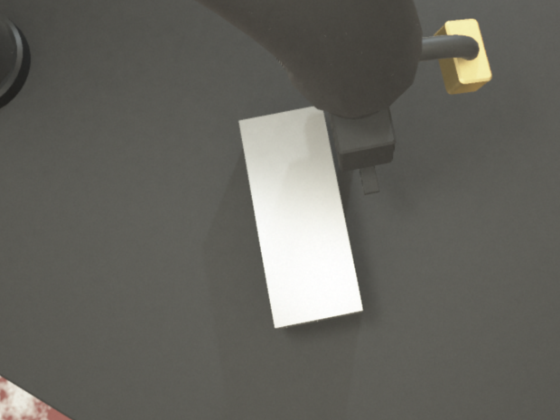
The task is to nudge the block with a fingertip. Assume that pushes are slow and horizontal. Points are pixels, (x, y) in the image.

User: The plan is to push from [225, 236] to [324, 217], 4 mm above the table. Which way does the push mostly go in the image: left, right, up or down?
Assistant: right

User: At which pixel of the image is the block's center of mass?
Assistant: [301, 217]

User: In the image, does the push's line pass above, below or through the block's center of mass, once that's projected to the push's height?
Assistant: Through it

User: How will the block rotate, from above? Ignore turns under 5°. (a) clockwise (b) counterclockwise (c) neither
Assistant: c
